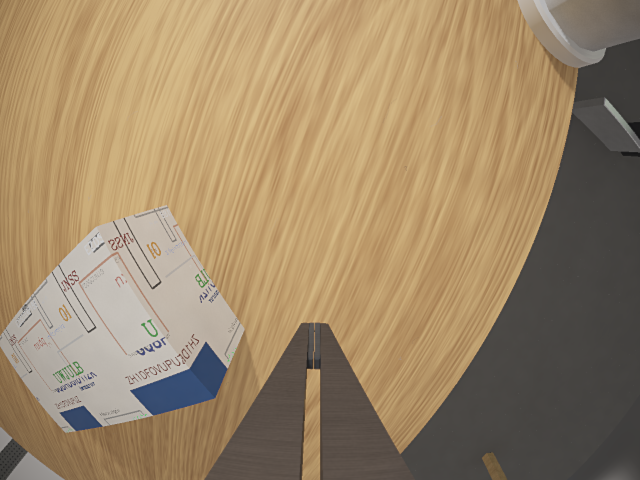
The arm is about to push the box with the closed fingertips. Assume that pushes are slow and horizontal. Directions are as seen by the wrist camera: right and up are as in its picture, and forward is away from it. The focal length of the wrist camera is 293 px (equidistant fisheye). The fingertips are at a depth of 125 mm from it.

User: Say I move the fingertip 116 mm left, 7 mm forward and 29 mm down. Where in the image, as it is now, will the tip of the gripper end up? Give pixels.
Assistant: [115, 356]

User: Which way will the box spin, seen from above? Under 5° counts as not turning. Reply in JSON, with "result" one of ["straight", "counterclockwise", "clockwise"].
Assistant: {"result": "straight"}

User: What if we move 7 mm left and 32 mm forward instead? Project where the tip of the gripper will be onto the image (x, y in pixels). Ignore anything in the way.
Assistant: [303, 310]

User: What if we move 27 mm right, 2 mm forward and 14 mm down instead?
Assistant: [372, 353]
